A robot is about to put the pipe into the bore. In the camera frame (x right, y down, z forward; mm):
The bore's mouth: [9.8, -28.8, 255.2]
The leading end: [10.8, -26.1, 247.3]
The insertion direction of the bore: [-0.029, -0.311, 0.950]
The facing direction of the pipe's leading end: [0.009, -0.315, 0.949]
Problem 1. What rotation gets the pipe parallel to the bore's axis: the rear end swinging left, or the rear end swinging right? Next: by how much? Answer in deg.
2° right
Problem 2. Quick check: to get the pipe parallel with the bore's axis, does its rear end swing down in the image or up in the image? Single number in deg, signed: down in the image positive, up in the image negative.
0
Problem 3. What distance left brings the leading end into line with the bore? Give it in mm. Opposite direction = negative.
1
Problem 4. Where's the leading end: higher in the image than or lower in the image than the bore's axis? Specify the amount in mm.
0 mm
